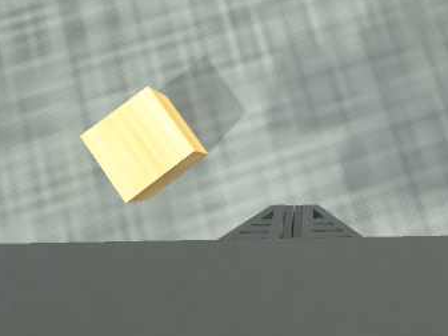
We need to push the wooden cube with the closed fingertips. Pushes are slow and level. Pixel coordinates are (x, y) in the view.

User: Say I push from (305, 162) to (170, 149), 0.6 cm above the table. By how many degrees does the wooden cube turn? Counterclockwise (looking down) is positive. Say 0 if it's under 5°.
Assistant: 0
